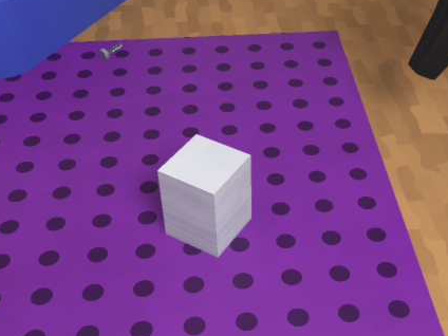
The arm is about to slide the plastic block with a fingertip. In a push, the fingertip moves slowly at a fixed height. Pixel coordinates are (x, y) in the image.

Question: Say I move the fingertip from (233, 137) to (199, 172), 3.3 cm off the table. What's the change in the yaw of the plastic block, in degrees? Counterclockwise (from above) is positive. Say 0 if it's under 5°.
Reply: 28
